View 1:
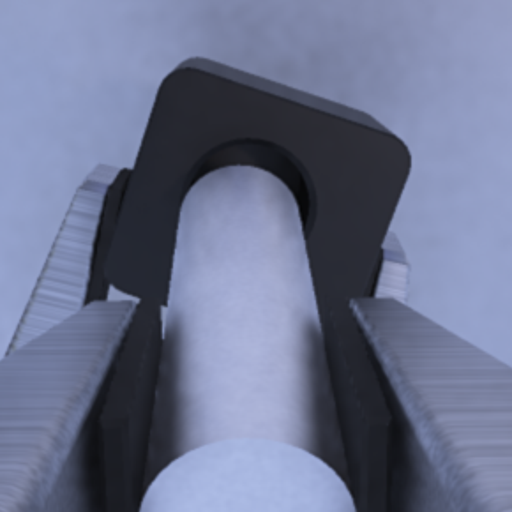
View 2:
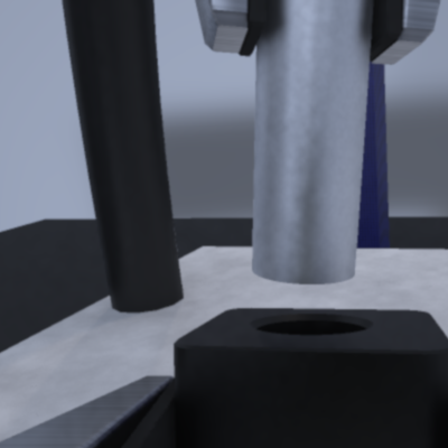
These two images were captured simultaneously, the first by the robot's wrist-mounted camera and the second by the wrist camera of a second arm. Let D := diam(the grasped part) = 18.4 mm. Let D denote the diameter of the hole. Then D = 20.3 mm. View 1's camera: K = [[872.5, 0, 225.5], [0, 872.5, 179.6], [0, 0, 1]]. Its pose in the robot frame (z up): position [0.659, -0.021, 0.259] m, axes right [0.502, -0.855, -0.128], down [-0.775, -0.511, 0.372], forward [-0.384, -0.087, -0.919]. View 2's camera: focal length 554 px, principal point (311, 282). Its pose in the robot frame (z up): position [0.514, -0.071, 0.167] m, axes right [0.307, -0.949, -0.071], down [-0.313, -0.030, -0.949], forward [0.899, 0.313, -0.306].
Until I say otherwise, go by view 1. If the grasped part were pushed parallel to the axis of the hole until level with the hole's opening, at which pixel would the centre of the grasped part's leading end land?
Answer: (239, 207)
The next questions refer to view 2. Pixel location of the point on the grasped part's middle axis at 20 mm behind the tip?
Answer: (308, 156)
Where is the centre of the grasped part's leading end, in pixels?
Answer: (303, 270)
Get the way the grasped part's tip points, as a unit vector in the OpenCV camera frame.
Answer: [-0.05, 0.96, 0.26]
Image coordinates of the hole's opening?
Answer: (311, 323)
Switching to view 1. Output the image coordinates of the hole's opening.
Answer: (248, 206)
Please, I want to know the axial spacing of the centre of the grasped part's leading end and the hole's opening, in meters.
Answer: 0.0096
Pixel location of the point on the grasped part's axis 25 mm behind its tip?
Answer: (241, 300)
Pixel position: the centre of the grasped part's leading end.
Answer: (239, 221)
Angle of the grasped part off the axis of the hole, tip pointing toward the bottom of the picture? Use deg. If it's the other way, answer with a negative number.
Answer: -10
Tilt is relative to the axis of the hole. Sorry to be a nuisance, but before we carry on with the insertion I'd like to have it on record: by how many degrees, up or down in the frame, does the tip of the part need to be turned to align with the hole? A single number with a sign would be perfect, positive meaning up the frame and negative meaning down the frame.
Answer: -10°
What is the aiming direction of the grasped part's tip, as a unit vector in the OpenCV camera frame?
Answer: [0.00, -0.35, 0.94]
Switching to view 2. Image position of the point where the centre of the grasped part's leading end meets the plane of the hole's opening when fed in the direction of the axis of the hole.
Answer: (303, 323)
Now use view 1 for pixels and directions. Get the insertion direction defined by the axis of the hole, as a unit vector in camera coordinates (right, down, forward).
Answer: [0.01, -0.19, 0.98]
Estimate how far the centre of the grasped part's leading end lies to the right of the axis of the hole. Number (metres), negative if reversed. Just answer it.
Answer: -0.0015
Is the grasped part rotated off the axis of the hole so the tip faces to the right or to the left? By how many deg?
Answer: 1 deg left
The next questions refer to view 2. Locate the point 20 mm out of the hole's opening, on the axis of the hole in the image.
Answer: (311, 212)
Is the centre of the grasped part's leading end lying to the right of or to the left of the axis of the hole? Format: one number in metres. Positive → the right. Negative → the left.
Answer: -0.0014
